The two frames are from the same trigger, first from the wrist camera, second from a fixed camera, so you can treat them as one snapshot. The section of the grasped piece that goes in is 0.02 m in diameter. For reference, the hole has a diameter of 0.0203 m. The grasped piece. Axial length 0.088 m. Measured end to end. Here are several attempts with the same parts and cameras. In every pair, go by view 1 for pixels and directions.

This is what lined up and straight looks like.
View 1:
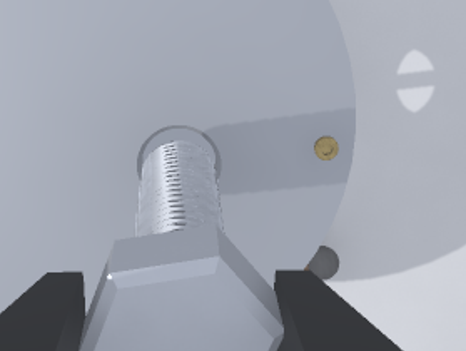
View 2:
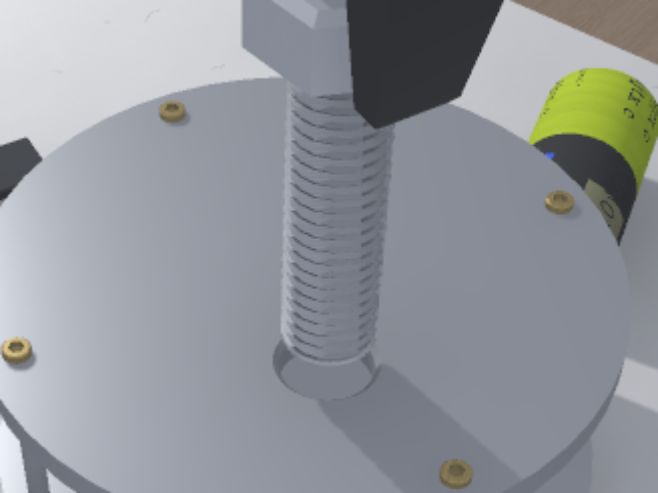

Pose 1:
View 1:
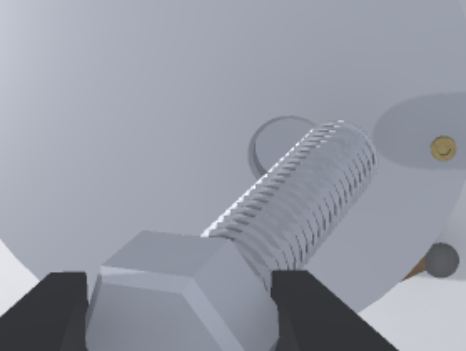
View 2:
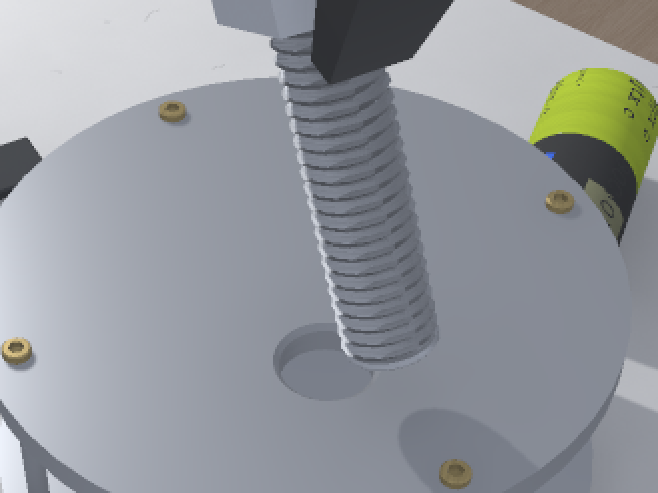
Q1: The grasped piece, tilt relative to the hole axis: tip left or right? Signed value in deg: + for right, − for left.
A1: 19

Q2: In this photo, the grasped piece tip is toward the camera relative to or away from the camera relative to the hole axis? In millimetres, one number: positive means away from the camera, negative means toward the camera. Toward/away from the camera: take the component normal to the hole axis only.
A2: -7.2

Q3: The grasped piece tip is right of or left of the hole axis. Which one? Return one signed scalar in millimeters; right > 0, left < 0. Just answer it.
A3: 13.2
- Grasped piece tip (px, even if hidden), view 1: (341, 155)
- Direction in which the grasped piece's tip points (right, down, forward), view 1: [0.47, -0.45, 0.76]

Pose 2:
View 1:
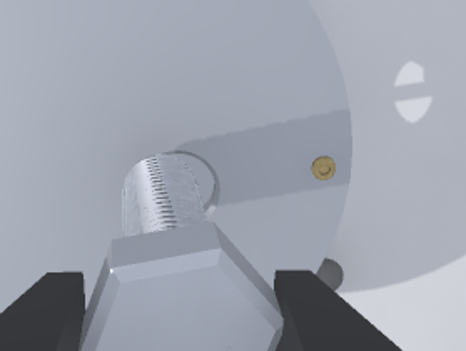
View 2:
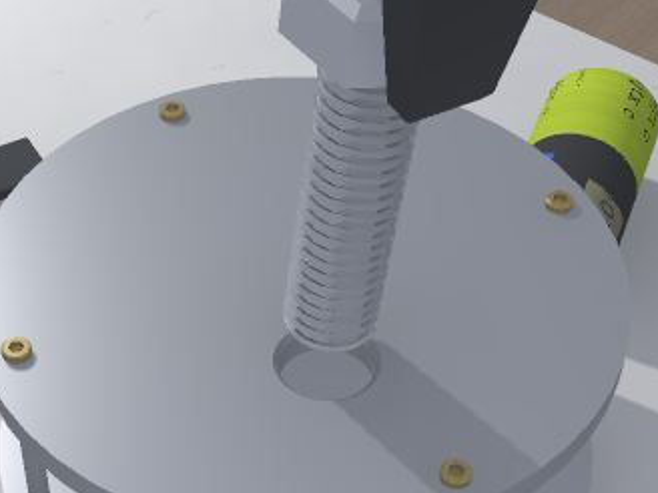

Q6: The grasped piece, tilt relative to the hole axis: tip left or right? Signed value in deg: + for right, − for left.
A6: -3

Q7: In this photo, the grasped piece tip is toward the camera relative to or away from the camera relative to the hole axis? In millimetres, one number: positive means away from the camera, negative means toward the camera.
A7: -2.6

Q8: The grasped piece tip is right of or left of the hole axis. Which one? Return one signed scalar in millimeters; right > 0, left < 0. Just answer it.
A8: -4.7
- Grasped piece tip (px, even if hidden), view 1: (160, 189)
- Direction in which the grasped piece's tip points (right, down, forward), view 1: [-0.11, -0.34, 0.93]

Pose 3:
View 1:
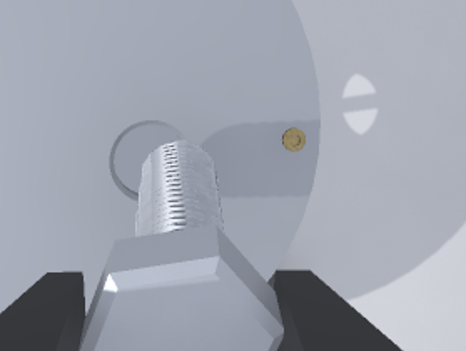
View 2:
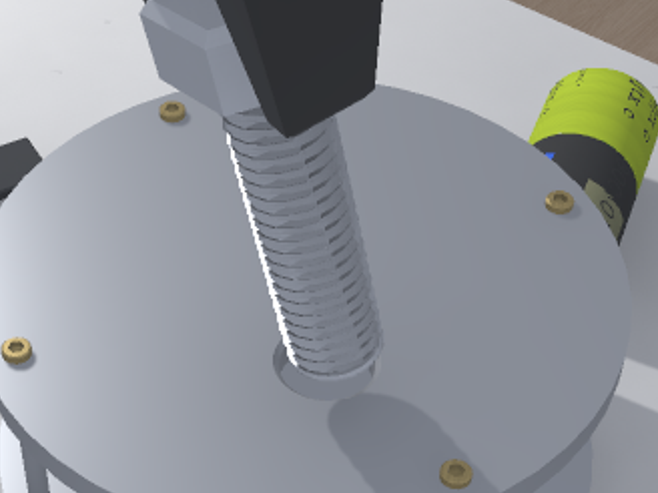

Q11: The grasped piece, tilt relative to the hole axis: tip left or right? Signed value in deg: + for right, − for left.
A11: 7

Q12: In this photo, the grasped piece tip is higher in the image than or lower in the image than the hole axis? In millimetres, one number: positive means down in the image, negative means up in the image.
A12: 2.0

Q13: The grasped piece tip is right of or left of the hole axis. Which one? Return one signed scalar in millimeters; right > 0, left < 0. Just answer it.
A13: 6.3
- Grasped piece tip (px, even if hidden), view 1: (179, 175)
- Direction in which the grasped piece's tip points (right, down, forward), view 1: [-0.04, -0.40, 0.92]

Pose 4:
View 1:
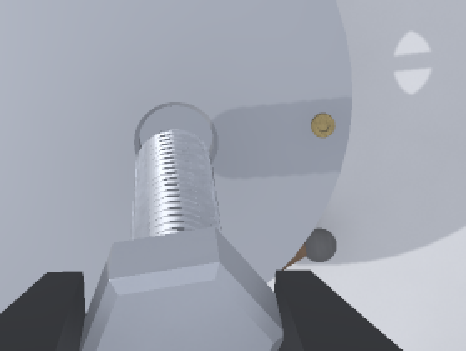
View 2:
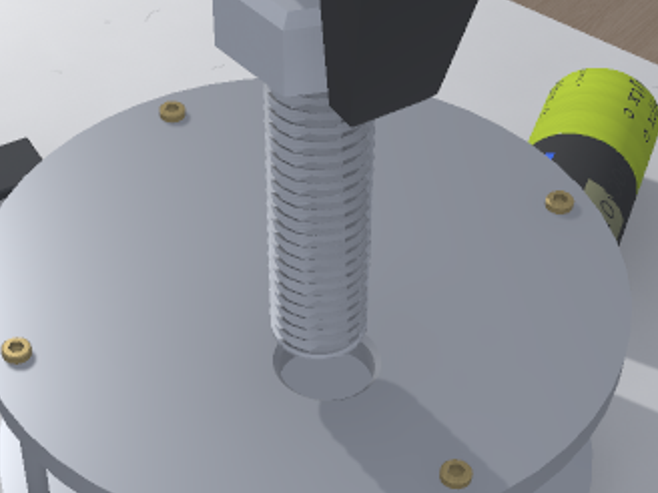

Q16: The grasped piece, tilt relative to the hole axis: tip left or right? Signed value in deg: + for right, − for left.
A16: -1

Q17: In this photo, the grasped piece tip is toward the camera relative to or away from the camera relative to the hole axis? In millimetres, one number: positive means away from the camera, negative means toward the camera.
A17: 2.2

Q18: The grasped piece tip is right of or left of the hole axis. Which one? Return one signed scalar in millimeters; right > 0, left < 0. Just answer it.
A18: -0.4
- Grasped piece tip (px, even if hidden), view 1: (174, 163)
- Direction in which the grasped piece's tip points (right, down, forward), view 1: [-0.06, -0.44, 0.90]
